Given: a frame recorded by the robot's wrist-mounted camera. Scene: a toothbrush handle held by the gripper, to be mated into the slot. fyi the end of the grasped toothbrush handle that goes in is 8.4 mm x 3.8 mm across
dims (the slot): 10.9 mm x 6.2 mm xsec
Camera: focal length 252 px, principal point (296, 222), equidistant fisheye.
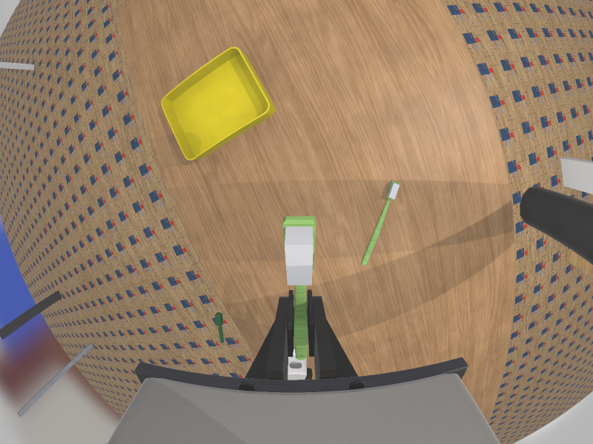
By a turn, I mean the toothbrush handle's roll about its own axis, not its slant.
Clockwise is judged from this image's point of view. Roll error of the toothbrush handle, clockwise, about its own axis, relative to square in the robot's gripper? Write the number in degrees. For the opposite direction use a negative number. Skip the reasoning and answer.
+1
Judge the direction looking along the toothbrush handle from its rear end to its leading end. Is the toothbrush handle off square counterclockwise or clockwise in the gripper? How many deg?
clockwise, 1 degree
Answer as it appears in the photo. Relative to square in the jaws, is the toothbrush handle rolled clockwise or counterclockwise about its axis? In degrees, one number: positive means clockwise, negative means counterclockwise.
+1
